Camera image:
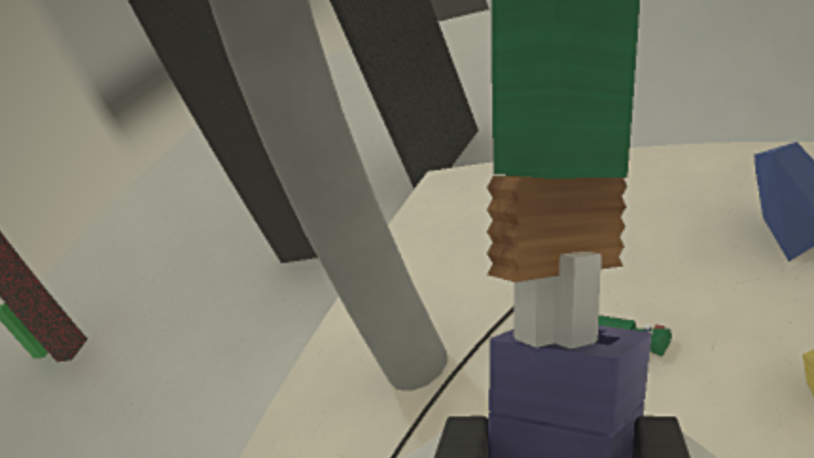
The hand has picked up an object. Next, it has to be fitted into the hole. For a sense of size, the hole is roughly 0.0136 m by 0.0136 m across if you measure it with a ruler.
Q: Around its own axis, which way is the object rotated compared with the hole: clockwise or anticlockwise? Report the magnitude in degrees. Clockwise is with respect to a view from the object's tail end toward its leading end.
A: clockwise, 26 deg

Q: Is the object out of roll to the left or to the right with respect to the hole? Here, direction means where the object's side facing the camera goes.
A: left

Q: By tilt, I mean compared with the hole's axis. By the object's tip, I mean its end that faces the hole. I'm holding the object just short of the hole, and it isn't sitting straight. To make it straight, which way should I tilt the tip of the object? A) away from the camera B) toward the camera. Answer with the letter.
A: B
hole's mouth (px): (574, 335)
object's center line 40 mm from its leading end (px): (563, 63)
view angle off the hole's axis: 78 deg

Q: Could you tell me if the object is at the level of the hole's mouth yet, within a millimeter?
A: yes
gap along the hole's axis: 1 mm
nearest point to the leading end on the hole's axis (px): (574, 331)
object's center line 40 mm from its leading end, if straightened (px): (571, 67)
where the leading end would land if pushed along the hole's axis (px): (556, 340)
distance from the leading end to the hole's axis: 5 mm
